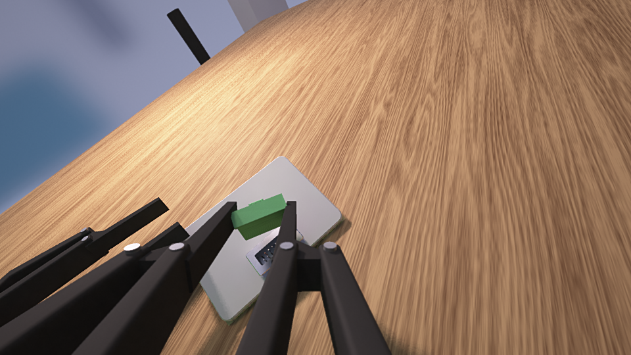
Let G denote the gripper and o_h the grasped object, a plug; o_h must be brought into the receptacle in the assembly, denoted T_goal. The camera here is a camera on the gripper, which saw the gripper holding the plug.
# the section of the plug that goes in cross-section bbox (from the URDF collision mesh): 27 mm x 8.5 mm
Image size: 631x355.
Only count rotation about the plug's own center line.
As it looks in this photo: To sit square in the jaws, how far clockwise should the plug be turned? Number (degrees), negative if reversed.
+24
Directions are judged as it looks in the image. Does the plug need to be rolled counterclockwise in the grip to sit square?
No
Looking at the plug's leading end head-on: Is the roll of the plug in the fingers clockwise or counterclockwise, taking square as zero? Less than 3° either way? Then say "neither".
Clockwise
